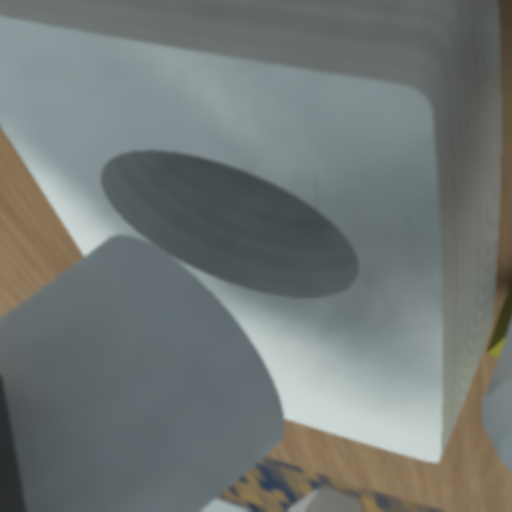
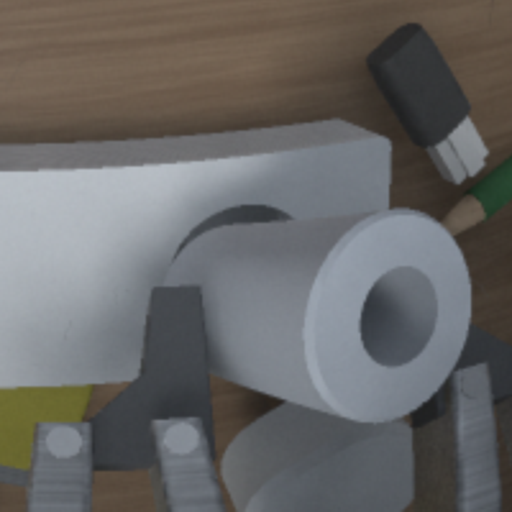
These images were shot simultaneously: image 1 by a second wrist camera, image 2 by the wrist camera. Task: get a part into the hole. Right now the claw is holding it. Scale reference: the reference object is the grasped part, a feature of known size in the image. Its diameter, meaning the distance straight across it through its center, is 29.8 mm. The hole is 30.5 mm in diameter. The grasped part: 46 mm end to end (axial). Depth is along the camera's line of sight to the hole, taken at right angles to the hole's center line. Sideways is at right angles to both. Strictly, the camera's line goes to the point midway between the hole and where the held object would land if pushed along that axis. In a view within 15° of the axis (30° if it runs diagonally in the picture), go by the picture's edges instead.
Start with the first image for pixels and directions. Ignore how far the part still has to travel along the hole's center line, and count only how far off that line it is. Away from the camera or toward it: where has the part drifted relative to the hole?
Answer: Away from it

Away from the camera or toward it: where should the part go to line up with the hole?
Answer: Toward it

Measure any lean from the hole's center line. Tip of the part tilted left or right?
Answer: Right

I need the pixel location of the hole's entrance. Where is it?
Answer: (226, 229)

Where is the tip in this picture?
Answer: (187, 345)

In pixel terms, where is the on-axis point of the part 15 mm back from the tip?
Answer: (74, 434)

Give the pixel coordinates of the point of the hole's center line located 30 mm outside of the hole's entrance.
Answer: (86, 485)

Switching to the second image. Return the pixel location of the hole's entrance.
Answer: (242, 272)

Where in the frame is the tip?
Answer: (234, 300)

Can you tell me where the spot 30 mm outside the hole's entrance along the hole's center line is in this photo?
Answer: (294, 340)

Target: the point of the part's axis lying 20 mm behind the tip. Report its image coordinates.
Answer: (293, 307)

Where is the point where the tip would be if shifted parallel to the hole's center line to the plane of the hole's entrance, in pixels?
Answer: (217, 275)

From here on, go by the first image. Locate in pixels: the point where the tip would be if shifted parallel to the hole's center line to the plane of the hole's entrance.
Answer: (235, 251)
